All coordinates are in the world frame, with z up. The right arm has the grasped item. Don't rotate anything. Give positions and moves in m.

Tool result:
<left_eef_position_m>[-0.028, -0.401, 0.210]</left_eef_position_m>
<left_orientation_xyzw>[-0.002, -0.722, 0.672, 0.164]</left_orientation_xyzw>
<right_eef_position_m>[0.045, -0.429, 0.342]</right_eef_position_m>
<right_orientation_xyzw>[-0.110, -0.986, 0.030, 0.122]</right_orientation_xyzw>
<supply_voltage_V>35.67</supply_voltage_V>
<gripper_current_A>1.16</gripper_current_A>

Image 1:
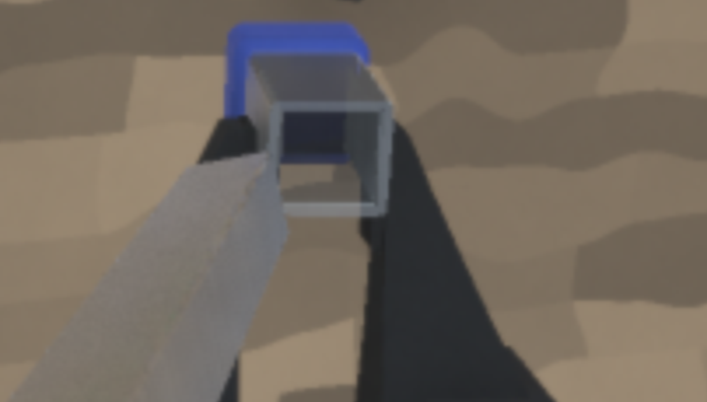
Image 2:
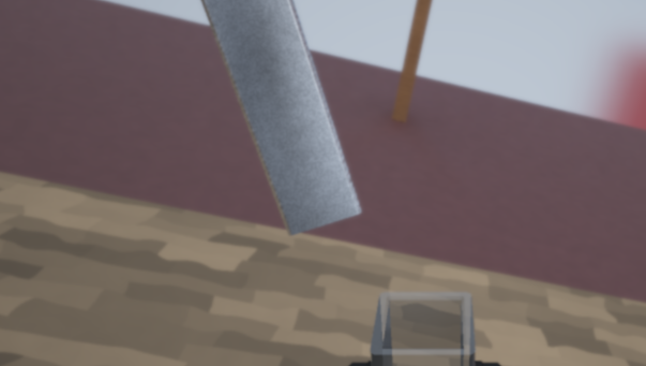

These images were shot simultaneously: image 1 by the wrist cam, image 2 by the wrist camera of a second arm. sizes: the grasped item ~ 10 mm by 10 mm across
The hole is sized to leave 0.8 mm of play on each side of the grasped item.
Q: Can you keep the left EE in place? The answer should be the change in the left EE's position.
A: [0.000, 0.000, 0.000]
